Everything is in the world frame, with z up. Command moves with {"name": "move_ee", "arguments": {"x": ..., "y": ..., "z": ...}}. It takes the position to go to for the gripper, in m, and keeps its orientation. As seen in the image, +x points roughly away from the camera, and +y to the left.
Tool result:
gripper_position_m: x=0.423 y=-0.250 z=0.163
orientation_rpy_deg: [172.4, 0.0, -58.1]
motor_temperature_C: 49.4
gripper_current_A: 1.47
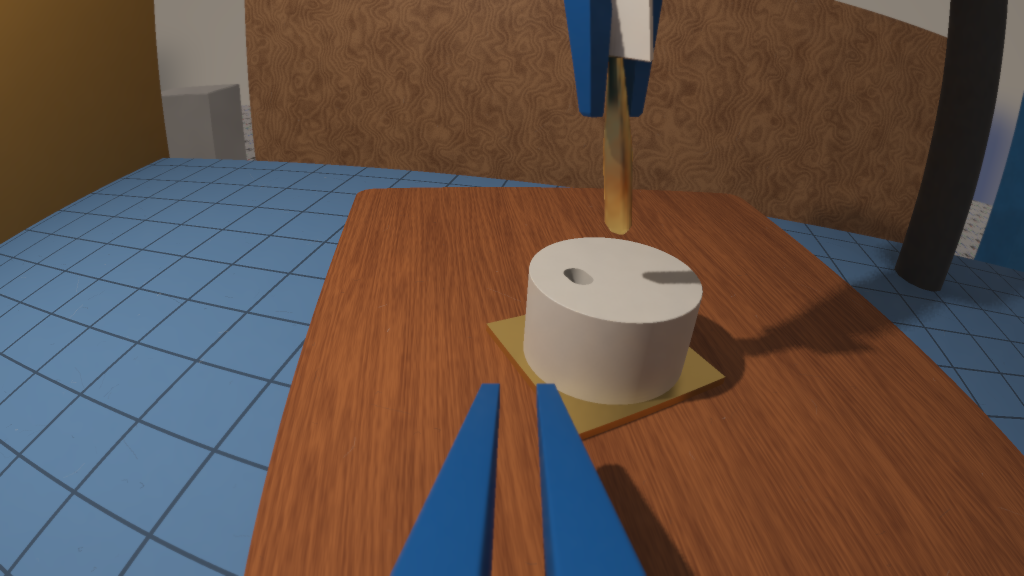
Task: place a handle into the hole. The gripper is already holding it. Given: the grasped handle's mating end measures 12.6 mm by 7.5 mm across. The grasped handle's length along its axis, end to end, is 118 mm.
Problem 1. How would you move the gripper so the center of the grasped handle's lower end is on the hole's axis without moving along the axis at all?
{"name": "move_ee", "arguments": {"x": 0.426, "y": -0.235, "z": 0.163}}

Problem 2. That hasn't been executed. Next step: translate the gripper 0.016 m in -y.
{"name": "move_ee", "arguments": {"x": 0.423, "y": -0.266, "z": 0.163}}

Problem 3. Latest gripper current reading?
1.47 A
